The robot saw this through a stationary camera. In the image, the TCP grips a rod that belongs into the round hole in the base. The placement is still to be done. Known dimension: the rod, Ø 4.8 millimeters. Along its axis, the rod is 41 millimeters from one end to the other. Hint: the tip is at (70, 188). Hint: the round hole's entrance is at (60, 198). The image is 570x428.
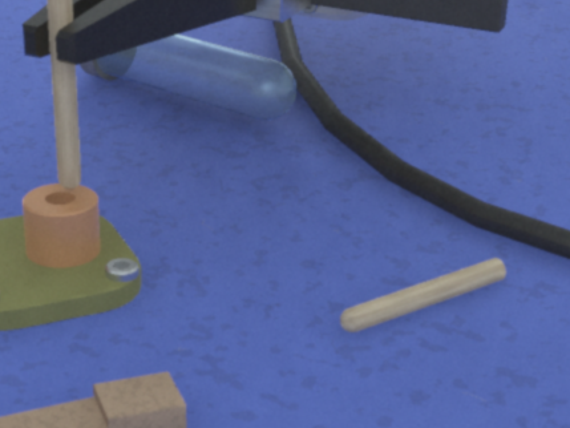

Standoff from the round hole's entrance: 1 mm
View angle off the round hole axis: 64.9°
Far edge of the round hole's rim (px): (59, 191)
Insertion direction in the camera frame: [0.00, 0.87, 0.50]
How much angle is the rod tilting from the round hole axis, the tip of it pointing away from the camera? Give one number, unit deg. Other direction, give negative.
0.0
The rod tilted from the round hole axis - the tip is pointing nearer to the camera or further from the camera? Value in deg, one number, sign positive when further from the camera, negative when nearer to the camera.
0.0
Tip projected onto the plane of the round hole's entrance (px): (70, 191)
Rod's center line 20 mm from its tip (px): (65, 97)
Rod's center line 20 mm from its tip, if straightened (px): (65, 97)
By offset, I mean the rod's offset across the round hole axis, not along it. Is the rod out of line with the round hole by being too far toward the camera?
No
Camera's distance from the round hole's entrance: 26.4 cm
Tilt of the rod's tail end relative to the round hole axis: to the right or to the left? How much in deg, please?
0.0°
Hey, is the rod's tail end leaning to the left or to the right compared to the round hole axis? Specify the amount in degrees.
0.0°
